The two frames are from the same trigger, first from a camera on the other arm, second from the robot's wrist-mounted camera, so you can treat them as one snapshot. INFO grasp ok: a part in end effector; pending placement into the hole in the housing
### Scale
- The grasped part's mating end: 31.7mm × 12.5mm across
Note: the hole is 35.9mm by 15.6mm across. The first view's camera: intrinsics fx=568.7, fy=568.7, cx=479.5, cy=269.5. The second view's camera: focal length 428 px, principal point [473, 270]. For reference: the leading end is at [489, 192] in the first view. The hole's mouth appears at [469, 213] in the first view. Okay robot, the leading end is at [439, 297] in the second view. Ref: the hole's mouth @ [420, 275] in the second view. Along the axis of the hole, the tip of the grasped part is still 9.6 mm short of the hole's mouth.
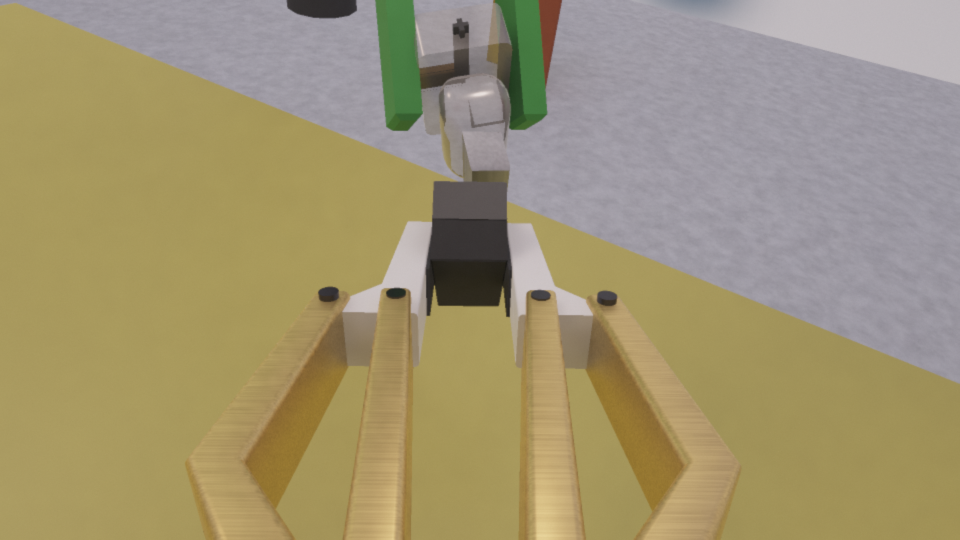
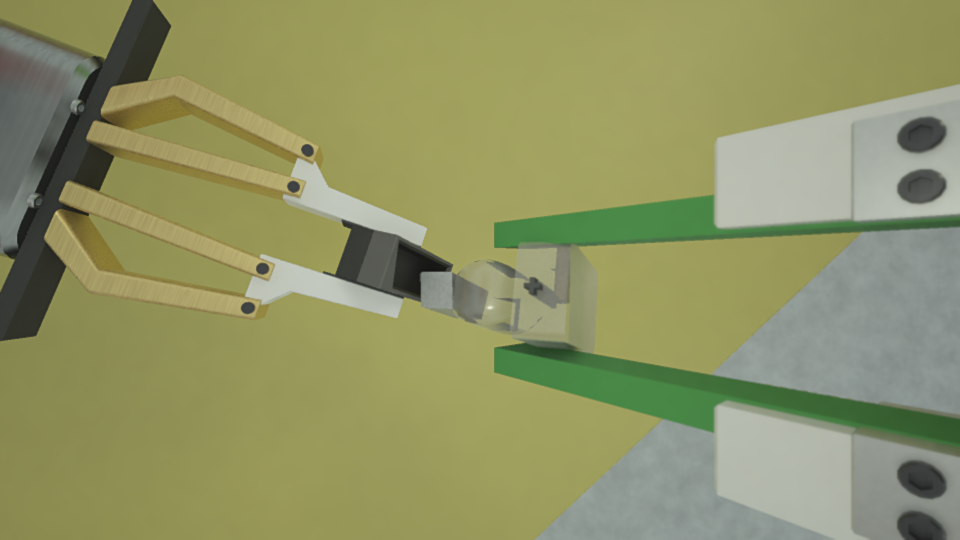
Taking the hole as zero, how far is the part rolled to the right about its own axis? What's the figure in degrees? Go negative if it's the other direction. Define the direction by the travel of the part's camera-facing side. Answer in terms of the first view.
0
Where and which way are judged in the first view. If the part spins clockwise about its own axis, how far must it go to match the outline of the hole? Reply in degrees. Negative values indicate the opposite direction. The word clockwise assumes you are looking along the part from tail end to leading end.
0
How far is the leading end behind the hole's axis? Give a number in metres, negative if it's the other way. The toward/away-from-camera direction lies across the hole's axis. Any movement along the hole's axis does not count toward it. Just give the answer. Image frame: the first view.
0.003
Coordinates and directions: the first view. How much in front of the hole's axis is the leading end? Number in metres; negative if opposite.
-0.003
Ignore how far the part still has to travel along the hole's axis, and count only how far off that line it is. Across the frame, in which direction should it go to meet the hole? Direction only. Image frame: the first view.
left
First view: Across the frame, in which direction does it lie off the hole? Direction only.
right
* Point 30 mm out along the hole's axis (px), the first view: [471, 132]
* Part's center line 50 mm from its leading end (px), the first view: [460, 70]
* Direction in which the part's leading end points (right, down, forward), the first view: [0.21, 0.91, -0.35]
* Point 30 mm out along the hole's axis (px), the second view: [484, 292]
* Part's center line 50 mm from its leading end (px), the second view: [564, 301]
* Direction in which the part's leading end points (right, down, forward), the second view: [-0.89, 0.00, 0.46]
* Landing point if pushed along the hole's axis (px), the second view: [420, 291]
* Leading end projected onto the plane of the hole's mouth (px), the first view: [489, 218]
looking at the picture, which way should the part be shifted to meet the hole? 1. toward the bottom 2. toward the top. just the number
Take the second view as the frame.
2
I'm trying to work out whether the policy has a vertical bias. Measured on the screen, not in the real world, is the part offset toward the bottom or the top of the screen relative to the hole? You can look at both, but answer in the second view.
Bottom
